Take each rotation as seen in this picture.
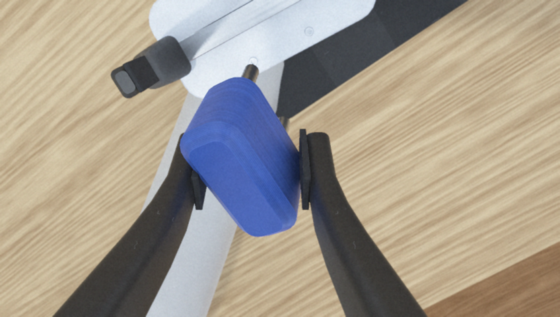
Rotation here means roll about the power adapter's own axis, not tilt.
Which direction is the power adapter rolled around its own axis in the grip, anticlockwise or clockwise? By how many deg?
29° anticlockwise

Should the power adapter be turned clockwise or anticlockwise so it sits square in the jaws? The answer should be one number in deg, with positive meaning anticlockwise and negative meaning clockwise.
-29
